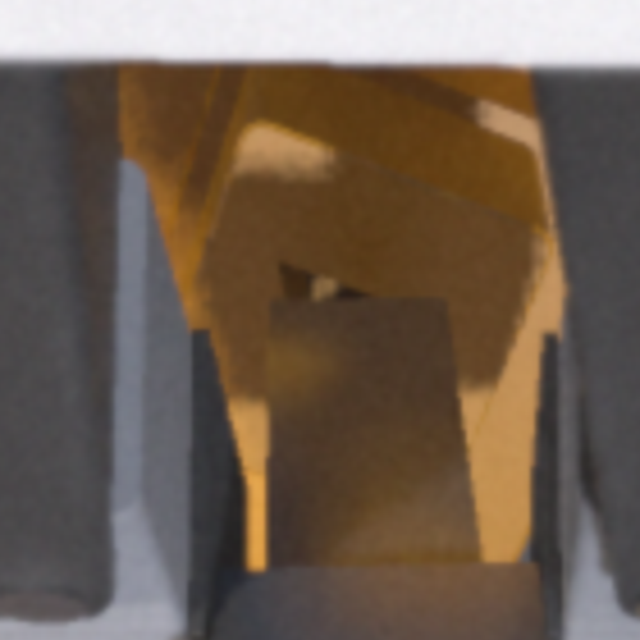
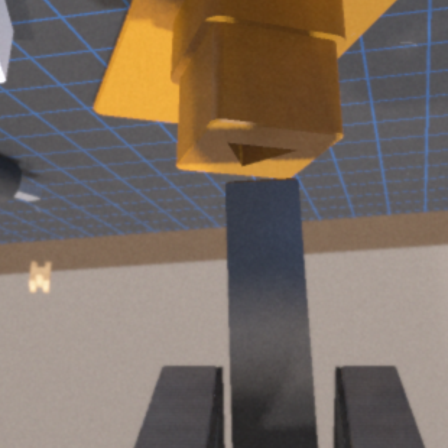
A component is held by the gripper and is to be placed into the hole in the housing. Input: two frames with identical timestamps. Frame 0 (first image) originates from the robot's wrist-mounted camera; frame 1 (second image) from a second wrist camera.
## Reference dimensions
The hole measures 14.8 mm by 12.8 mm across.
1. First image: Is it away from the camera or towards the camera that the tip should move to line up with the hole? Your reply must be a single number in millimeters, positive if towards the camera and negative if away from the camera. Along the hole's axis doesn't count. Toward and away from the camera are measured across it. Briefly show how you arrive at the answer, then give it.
The first image: tip at [359, 344], hole at [347, 340]
The second image: tip at [262, 184], hole at [256, 153]
Let g be the gap along the axis, d the offset away from the first image's camera, and s the offset to the right in the first image
s ≈ 1.0 mm
In the first image it looks 0.2 mm out along the axis: 0.39 g + 0.92 d - 0.01 s = 0.2
In the second image it looks 5.9 mm out along the axis: 0.94 g + 0.33 d + 0.01 s = 5.9
Solving: g = 7.3 mm, d = -2.9 mm
Answer: -2.9
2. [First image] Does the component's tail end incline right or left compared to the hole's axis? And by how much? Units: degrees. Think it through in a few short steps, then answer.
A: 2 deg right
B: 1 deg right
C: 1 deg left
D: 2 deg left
Tip at [359, 344]
30 mm back along its center line: [370, 525]
If it were straight, that would be at [357, 525]
The difference has a component of 12.9 px right
At about 14.86 px/mm, that's 12.9 / 14.86 = 0.9 mm
Its tail end leans asin(0.9 / 30) = 2° that way, so its tip points left
Answer: A
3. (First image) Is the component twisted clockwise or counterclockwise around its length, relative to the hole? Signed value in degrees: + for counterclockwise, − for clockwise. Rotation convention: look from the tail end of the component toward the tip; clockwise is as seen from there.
21
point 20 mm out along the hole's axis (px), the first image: [345, 449]
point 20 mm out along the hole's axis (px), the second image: [257, 255]
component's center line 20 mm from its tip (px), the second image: [267, 294]
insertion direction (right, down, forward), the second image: [-0.03, -0.90, 0.44]
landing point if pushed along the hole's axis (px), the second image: [261, 148]
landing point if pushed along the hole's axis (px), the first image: [359, 307]
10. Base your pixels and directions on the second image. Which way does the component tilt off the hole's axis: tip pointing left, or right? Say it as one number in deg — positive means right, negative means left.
-2
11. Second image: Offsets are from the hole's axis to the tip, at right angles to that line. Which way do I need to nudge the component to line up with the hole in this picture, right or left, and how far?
Left, 1.1 mm
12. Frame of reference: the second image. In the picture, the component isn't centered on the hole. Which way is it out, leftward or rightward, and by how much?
Rightward, 1.1 mm
